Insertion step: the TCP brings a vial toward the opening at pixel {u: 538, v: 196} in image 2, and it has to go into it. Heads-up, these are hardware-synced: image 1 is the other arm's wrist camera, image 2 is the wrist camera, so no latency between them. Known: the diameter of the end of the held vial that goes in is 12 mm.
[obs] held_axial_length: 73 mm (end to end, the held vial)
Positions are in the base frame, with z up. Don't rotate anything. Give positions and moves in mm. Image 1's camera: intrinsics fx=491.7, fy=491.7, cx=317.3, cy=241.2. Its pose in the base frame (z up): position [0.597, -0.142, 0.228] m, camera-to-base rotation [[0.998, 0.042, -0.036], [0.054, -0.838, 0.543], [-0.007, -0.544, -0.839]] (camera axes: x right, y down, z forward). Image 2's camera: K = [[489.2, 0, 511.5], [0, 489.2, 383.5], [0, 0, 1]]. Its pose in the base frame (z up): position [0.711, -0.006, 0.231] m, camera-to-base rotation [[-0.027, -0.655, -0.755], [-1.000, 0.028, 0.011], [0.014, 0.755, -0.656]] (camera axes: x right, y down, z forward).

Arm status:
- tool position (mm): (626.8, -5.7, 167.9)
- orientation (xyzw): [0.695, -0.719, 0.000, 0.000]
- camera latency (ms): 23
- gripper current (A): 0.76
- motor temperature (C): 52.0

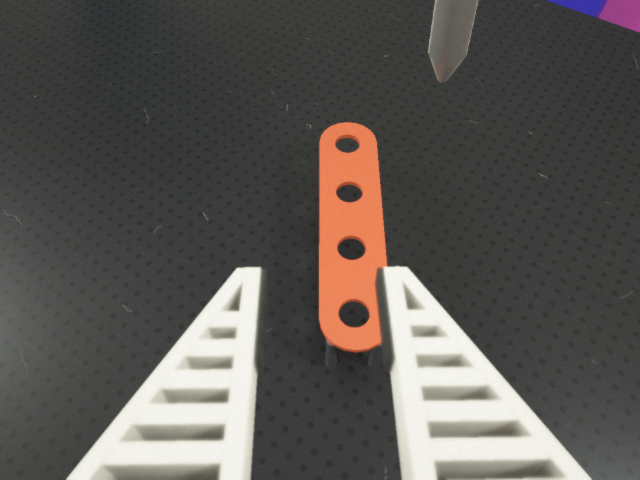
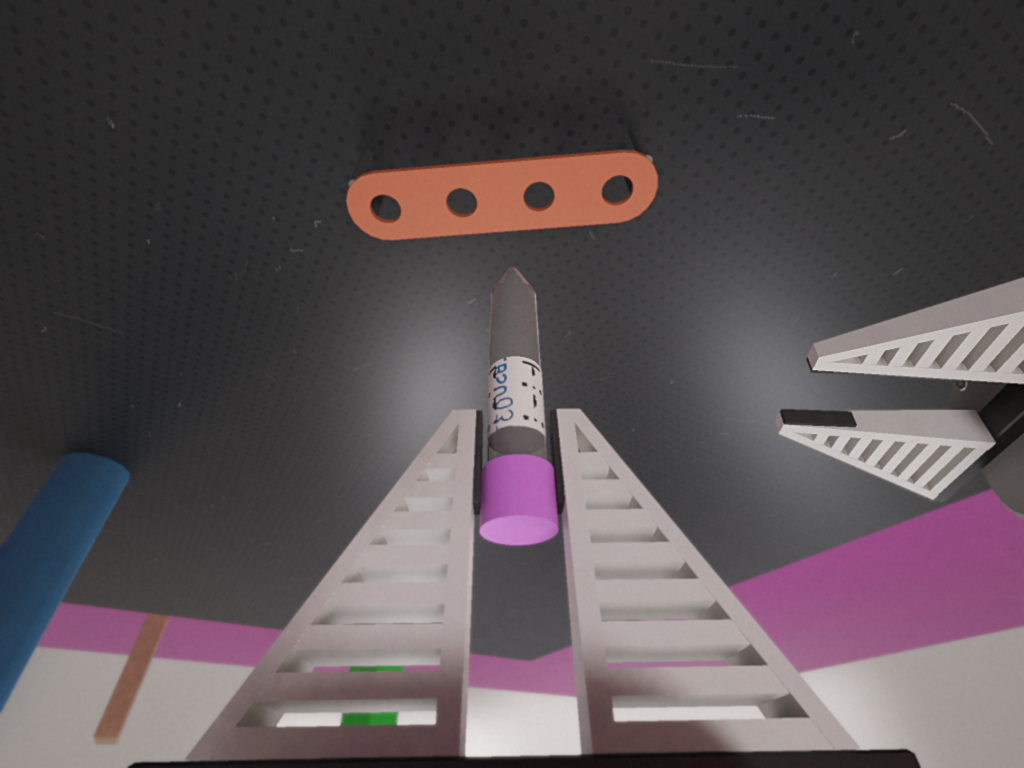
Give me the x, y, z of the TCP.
(626.8, -5.7, 167.9)
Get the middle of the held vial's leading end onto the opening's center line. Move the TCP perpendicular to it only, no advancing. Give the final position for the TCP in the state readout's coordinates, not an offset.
(601.2, -17.8, 167.9)
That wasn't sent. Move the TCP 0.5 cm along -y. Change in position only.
(0.0, -5.0, 0.0)
